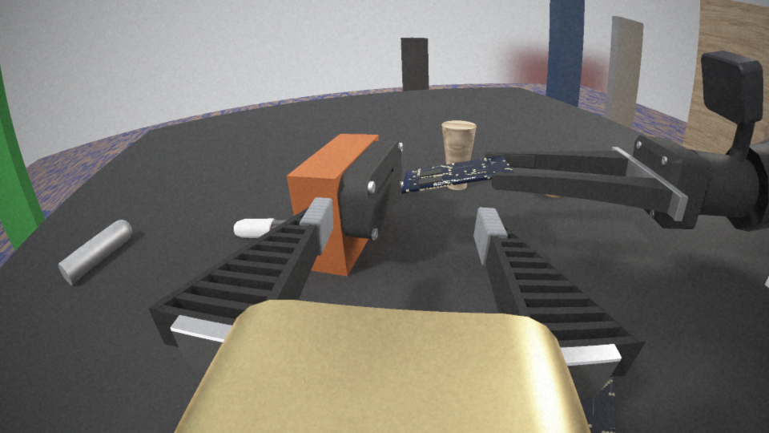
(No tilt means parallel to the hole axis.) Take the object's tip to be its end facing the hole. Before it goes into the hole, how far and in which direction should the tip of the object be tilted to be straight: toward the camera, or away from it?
3° away from the camera
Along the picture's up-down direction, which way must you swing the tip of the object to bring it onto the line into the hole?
Upward
